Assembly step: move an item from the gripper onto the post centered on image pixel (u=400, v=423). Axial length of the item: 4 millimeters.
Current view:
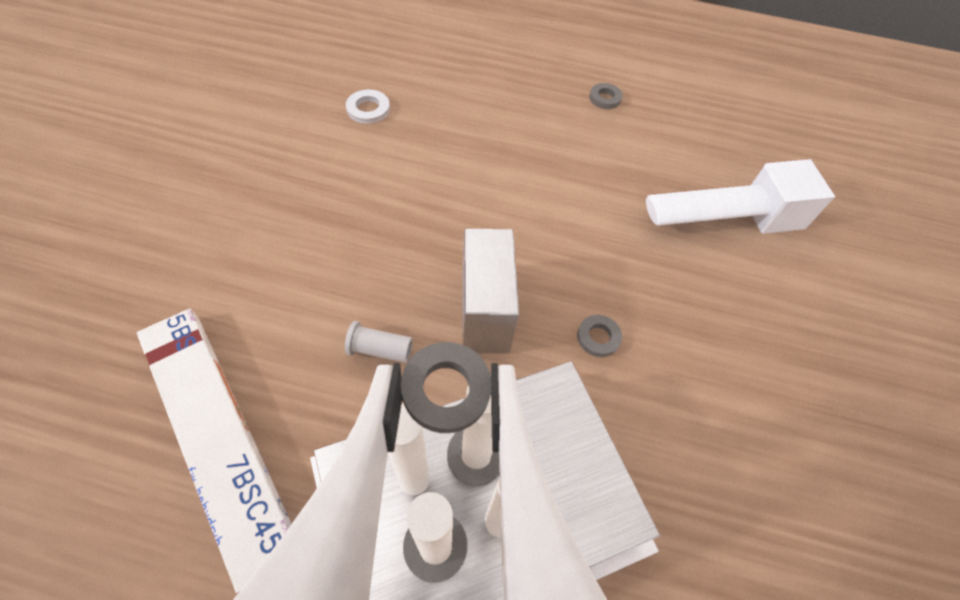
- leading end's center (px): (445, 389)
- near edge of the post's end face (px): (402, 444)
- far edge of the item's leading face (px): (440, 349)
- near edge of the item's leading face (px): (452, 433)
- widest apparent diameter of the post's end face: 43 px
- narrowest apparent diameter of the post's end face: 40 px
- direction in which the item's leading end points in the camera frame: [-0.10, 0.48, 0.87]
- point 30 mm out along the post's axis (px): (388, 375)
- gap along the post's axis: 10.2 mm
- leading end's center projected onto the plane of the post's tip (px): (446, 405)
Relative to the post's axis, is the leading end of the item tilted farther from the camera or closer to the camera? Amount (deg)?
farther, 3 degrees
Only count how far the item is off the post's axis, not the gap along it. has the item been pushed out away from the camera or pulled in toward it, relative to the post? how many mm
pushed out away from the camera, 2.9 mm
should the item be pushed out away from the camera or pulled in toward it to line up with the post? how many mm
pulled in toward the camera, 2.9 mm
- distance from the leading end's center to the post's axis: 11.9 mm
